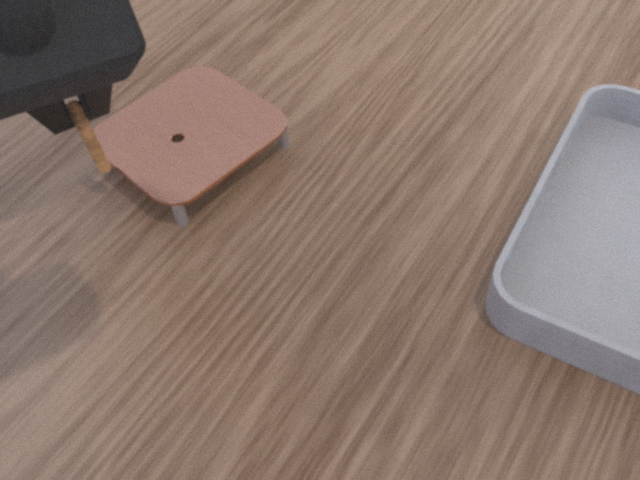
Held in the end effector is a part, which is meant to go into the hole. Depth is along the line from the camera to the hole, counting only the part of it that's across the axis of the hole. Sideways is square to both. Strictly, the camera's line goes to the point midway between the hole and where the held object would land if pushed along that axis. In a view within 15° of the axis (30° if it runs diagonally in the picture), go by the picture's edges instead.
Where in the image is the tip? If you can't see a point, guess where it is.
(105, 170)
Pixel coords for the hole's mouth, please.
(177, 137)
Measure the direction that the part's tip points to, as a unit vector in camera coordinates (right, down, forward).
[0.18, 0.72, 0.67]
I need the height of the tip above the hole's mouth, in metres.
0.001
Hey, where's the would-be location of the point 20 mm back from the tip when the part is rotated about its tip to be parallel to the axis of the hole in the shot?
(90, 135)
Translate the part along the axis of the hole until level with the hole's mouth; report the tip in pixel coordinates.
(105, 171)
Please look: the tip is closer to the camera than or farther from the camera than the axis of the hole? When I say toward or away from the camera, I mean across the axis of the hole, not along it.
closer
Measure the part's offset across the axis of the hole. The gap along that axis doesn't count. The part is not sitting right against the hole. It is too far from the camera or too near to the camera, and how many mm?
Too near to the camera, by 6 mm.
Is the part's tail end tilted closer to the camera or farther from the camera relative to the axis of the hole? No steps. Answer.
farther
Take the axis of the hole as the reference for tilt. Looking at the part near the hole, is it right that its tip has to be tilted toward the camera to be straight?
No
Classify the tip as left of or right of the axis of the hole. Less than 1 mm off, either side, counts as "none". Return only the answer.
left
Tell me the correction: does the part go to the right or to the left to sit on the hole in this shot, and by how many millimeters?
To the right, 34 millimeters
